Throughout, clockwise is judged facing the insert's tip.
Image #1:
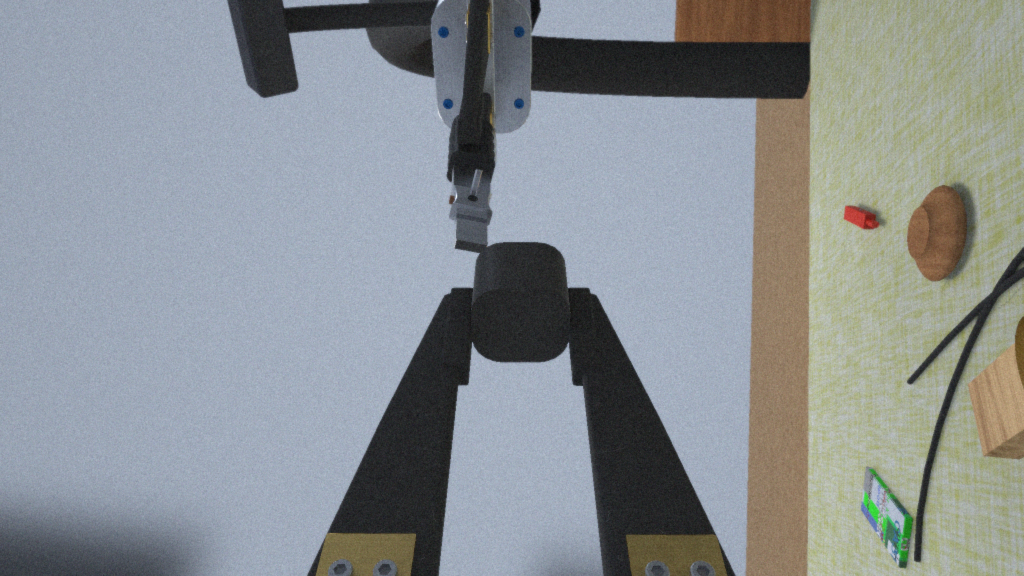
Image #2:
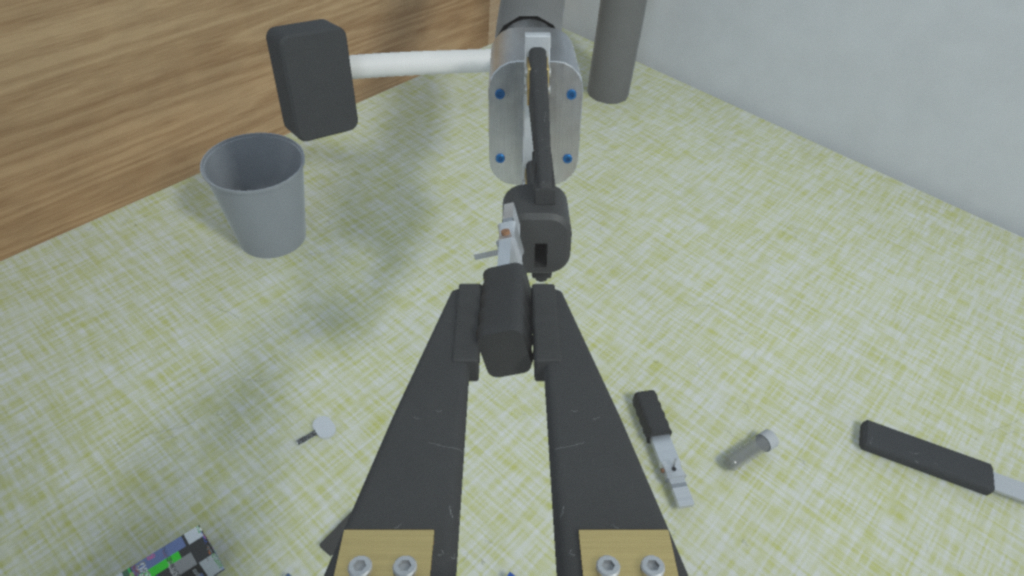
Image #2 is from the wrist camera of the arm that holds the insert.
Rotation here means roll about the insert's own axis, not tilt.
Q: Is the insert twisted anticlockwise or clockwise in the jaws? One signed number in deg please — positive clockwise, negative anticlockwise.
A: 14.9
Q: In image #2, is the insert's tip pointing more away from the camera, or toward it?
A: Away
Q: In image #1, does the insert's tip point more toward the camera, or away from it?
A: Toward
